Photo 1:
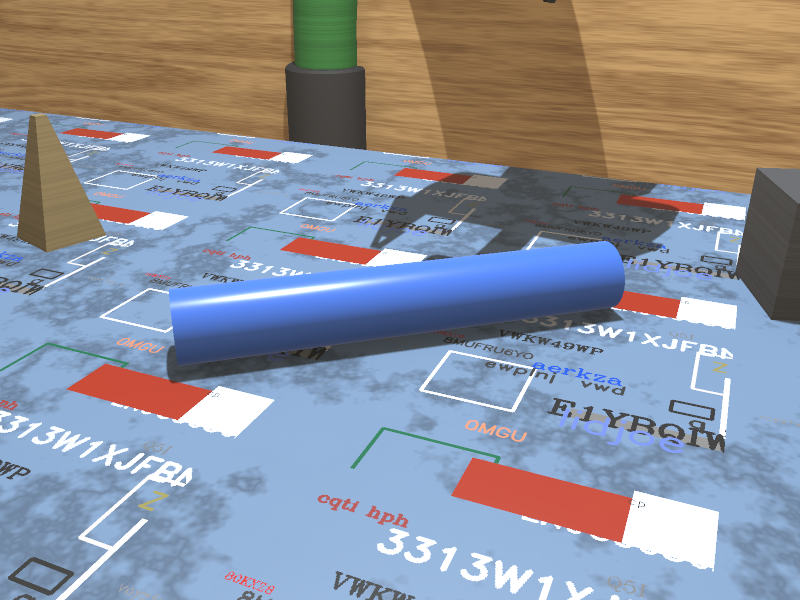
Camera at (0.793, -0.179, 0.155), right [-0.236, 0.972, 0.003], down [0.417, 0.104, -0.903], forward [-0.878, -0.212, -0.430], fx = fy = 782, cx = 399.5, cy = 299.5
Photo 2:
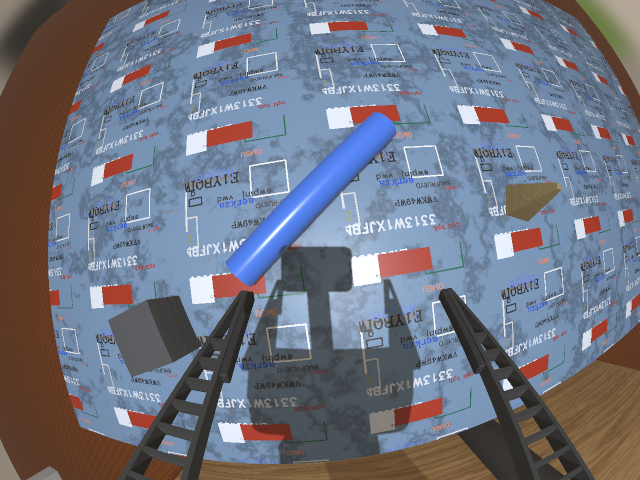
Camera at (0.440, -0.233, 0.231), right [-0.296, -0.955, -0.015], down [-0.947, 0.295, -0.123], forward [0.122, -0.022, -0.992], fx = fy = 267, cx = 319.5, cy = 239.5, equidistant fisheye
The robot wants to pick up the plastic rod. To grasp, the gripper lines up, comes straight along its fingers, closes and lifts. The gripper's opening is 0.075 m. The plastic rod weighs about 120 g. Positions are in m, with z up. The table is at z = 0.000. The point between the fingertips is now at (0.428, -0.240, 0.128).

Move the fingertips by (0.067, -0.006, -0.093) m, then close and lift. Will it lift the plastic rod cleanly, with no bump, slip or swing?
No.

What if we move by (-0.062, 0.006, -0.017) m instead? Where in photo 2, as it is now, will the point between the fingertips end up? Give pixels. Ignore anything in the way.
(369, 413)

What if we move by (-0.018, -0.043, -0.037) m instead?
(426, 296)

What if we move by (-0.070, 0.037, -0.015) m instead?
(314, 441)

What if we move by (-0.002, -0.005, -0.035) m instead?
(353, 291)
